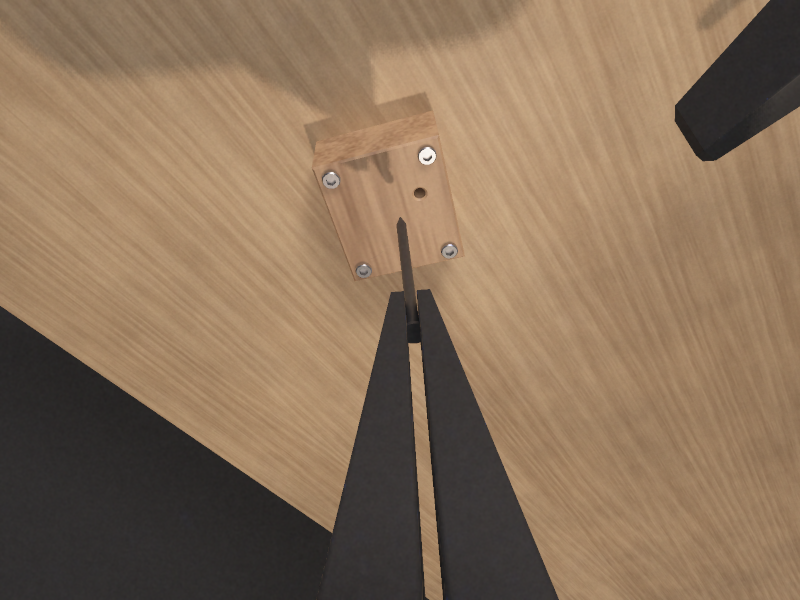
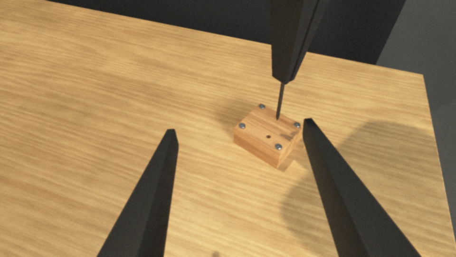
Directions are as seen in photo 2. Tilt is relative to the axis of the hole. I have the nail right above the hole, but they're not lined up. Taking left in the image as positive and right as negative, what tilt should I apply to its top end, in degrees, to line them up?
-2°
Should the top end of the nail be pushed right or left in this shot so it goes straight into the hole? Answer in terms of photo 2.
Right.
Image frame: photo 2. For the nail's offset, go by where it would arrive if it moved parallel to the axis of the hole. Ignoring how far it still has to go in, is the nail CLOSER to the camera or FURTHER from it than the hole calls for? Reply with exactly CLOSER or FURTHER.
FURTHER
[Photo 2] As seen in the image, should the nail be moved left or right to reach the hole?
Left
